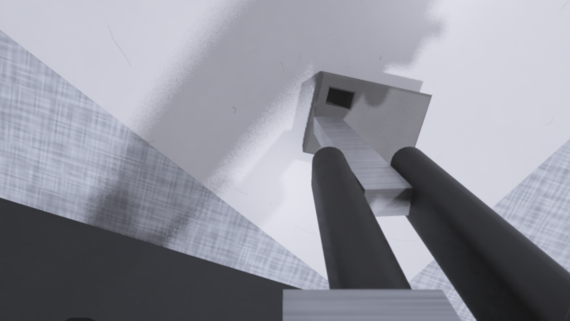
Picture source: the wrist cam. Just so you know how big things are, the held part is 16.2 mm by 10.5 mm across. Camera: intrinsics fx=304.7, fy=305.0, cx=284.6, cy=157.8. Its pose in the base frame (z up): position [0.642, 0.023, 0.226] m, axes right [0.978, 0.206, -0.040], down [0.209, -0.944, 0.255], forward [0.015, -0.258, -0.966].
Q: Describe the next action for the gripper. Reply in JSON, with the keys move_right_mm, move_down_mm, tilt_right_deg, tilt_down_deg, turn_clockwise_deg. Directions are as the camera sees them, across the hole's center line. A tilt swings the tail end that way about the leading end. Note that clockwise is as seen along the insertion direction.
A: {"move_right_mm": 8.8, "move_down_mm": -15.6, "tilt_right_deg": -7, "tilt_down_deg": -7, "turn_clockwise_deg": 12}
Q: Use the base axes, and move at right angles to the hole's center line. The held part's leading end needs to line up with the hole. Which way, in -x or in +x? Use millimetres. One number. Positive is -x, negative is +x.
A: -5.4
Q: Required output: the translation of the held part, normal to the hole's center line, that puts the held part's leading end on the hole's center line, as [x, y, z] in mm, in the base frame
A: [5.4, 17.1, 0.0]
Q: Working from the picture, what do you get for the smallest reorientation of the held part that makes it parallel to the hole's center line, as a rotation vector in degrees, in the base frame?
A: [-5, -8, 0]
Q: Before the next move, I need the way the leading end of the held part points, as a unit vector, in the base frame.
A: [-0.14, 0.09, -0.99]
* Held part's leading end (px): [326, 124]
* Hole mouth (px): [339, 98]
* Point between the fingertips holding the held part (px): [366, 172]
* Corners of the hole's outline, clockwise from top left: [329, 87], [354, 93], [350, 109], [325, 104]
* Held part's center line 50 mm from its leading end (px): [348, 152]
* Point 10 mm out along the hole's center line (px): [342, 99]
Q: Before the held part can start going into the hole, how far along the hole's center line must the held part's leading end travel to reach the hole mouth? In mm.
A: Unclear from nearly end-on: roughly 7 to 28 mm. A side view would help.
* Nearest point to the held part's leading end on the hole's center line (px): [341, 99]
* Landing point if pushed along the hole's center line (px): [325, 122]
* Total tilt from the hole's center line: 10 deg
